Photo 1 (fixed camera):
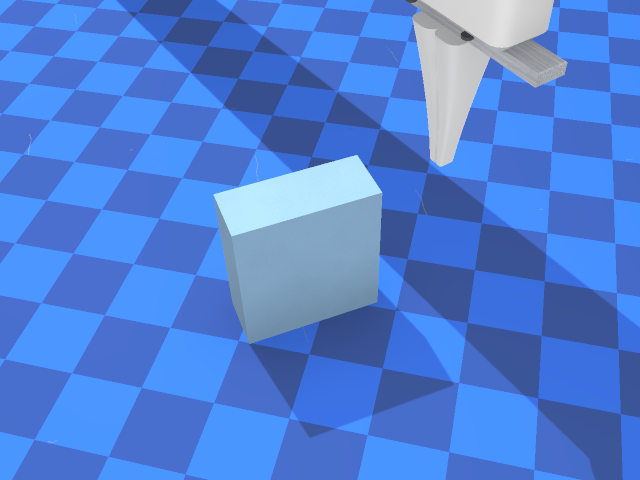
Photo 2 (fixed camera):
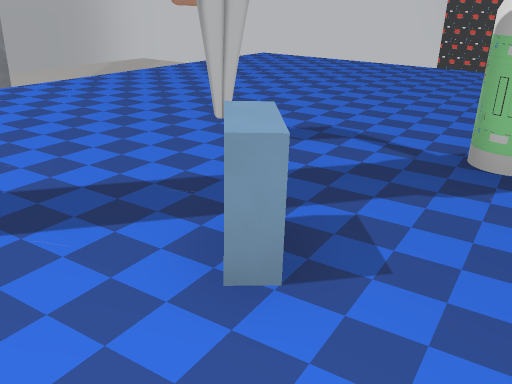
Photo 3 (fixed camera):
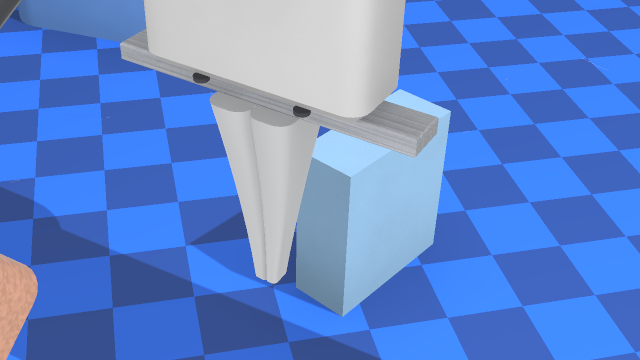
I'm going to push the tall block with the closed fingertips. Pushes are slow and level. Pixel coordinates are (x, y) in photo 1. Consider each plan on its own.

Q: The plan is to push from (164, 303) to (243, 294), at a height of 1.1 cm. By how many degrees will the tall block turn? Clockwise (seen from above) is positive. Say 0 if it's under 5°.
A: 0

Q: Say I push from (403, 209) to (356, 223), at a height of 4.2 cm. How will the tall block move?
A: It slides along with almost no turn.

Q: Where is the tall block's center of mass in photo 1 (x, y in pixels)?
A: (301, 252)

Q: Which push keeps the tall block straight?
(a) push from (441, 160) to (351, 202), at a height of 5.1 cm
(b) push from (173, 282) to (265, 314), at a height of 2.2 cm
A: (a)
